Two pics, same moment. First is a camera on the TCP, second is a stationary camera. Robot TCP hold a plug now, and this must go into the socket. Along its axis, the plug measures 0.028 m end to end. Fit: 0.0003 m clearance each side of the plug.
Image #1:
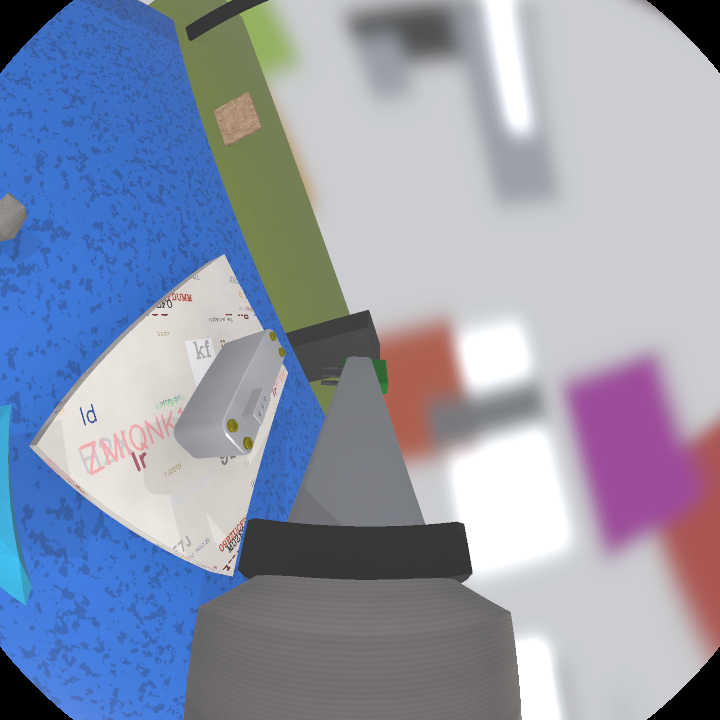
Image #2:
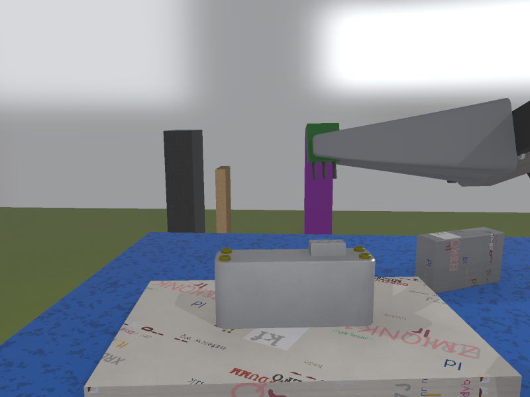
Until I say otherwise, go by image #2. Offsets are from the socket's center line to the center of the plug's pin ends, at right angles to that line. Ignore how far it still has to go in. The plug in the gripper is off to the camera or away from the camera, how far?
To the camera, 8.1 mm.
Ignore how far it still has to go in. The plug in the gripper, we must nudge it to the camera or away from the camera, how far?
Away from the camera, 8.1 mm.
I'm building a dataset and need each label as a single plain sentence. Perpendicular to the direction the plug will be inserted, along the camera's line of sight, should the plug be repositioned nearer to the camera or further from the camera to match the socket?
It should be repositioned further from the camera.
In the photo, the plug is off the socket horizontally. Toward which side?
The left side
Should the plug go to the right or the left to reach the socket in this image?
The right
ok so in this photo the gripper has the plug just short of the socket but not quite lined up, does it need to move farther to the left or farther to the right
farther to the right
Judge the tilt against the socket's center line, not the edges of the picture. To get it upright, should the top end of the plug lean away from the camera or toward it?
toward
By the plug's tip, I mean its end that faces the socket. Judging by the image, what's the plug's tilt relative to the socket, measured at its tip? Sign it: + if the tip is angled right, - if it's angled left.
4°
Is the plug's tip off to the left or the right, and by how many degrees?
The right, 4°
